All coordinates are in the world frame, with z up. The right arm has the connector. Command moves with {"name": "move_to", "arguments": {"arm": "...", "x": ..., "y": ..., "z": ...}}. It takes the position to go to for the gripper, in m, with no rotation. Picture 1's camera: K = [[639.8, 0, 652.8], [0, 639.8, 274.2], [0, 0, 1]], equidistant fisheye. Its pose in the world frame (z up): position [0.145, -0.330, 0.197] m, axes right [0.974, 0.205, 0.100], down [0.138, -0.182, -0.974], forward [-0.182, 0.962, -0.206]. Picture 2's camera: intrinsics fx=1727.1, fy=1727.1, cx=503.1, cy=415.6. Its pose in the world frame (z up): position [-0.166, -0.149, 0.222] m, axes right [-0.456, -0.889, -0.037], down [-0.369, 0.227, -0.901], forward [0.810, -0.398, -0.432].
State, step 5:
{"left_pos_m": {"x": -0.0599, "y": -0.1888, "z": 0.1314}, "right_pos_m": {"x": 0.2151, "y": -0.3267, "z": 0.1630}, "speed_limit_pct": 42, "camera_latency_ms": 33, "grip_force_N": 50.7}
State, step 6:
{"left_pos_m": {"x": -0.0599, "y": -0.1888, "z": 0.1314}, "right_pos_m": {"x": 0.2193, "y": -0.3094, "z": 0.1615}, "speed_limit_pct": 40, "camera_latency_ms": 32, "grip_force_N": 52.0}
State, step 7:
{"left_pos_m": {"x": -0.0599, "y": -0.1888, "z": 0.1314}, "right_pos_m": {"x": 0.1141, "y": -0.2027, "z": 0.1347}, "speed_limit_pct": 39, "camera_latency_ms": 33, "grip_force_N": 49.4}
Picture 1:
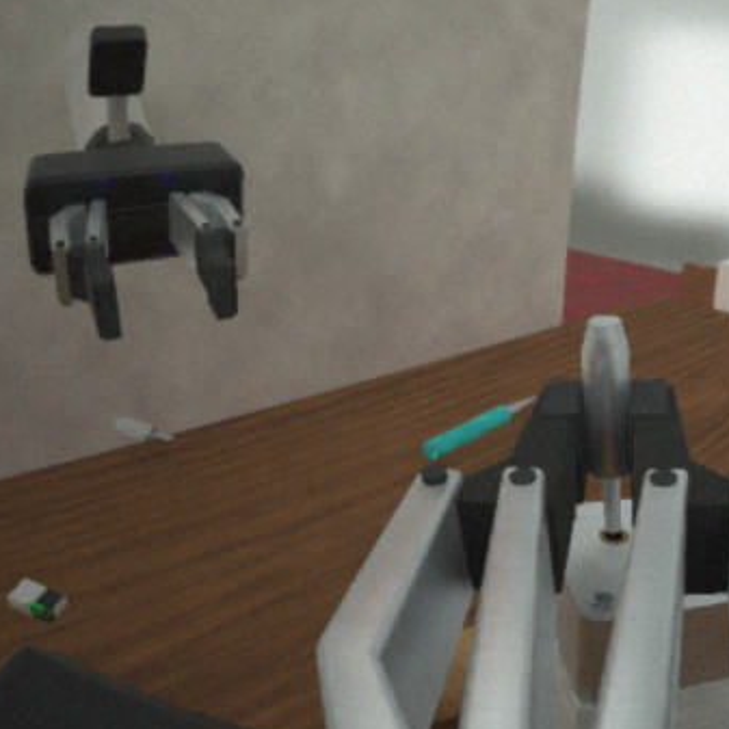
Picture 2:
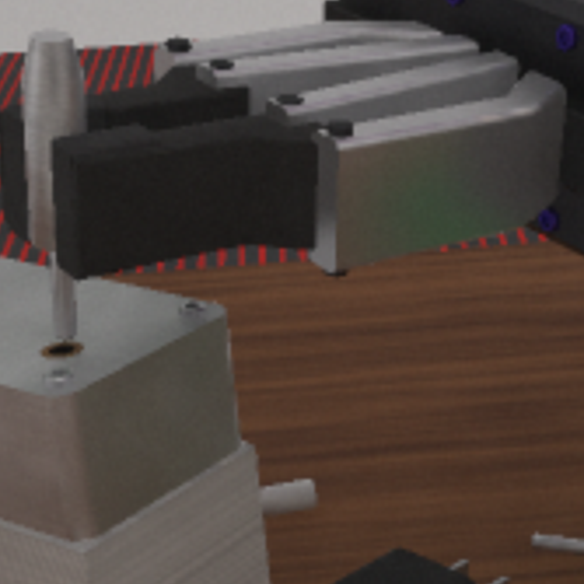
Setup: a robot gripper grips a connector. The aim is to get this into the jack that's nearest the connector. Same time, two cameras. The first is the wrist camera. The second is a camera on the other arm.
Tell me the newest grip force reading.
49.4 N

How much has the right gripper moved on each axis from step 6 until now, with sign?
{"x": -0.1052, "y": 0.1067, "z": -0.0268}

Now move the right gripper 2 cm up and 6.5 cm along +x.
{"name": "move_to", "arguments": {"arm": "right", "x": 0.1791, "y": -0.2027, "z": 0.1547}}
